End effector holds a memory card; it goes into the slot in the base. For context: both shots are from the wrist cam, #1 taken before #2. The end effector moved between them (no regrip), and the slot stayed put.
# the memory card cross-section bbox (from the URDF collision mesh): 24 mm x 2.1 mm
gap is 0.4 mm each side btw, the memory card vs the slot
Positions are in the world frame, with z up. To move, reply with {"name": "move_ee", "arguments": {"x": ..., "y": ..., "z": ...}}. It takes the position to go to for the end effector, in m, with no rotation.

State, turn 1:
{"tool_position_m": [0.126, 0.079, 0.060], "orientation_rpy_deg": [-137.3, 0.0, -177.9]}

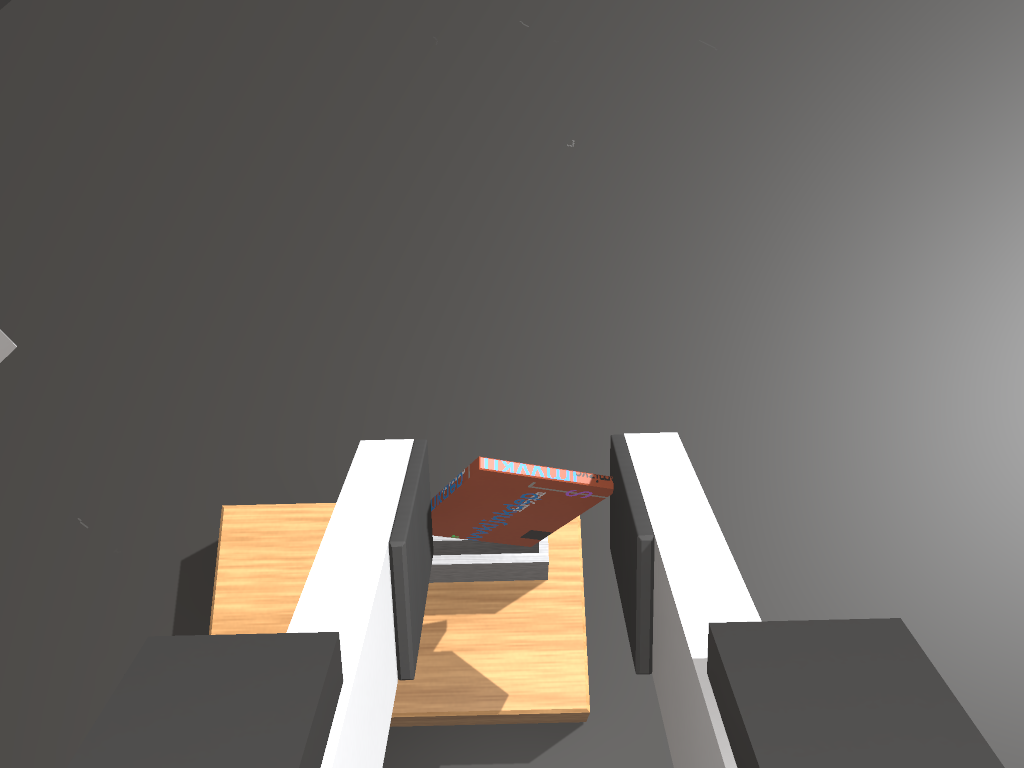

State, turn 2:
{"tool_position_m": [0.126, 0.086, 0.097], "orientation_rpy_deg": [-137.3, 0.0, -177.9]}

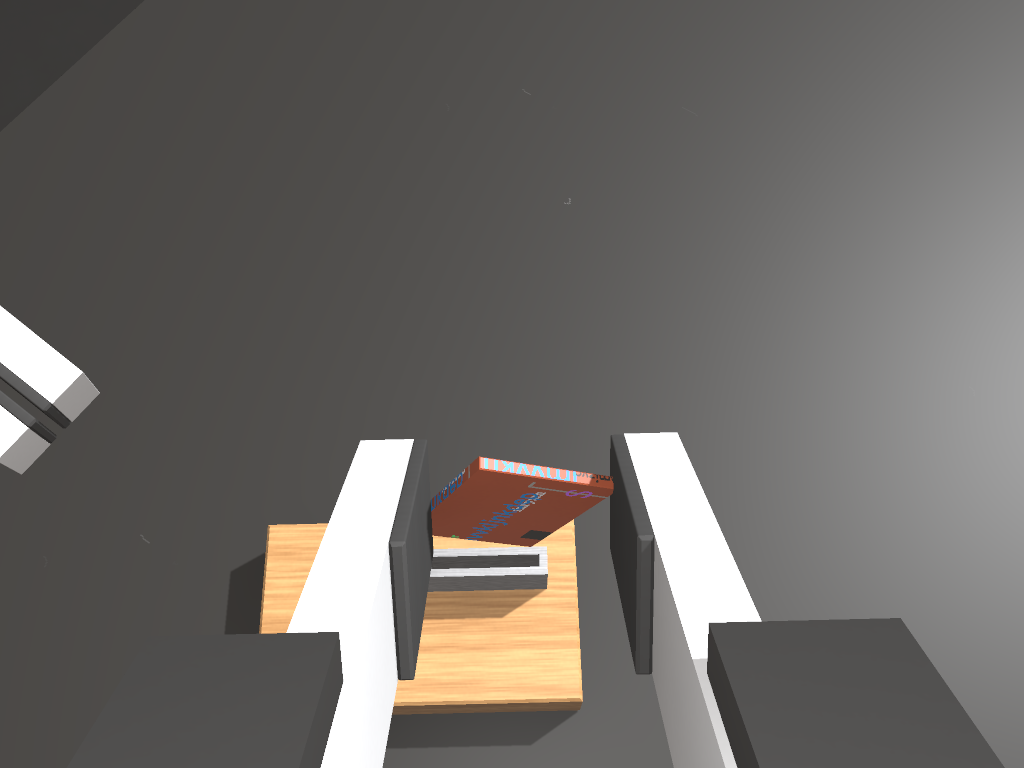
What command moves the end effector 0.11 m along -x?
{"name": "move_ee", "arguments": {"x": 0.016, "y": 0.086, "z": 0.097}}

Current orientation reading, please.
[-137.3, 0.0, -177.9]
